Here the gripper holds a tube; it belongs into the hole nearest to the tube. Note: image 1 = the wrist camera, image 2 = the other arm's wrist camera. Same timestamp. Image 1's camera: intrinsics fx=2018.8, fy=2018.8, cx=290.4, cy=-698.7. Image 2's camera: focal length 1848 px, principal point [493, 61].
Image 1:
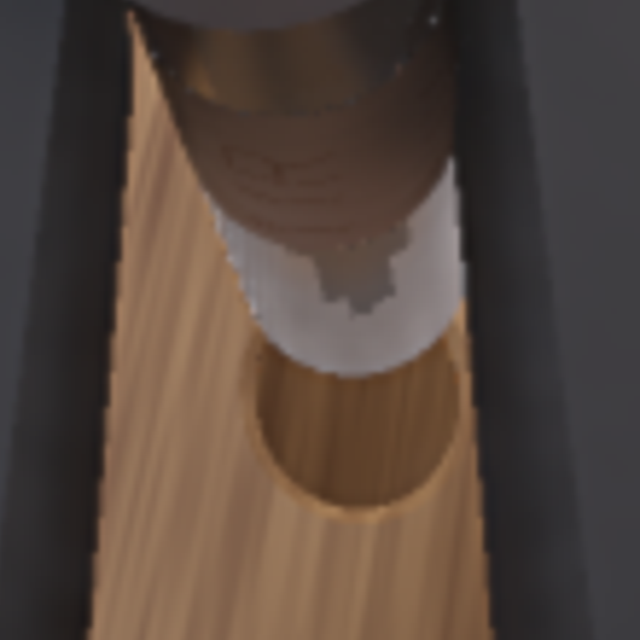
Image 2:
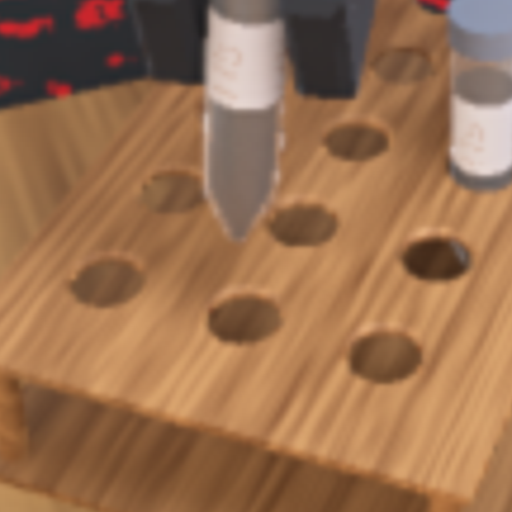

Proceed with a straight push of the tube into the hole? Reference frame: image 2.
No. Swing the tube's rear end 5.1 degrees left, pivoting on its tip. Then push it straight in.
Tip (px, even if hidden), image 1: [365, 302]
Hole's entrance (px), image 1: [357, 387]
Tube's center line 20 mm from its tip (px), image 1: [336, 171]
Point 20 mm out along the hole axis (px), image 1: [368, 281]
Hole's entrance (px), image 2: [243, 314]
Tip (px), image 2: [237, 237]
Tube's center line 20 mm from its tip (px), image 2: [243, 133]
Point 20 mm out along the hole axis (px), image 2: [236, 216]
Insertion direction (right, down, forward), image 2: [-0.03, 0.81, 0.59]
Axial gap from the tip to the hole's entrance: 16.0 mm
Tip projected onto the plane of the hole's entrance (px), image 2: [243, 314]
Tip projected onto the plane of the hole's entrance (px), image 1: [357, 385]
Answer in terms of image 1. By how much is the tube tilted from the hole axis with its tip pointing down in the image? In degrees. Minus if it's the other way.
-0.6
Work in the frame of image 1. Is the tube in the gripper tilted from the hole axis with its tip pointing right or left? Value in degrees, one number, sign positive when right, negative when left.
5.1
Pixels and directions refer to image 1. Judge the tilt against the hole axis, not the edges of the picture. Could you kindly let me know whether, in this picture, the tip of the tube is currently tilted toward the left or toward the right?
The tip is tilted toward the right.
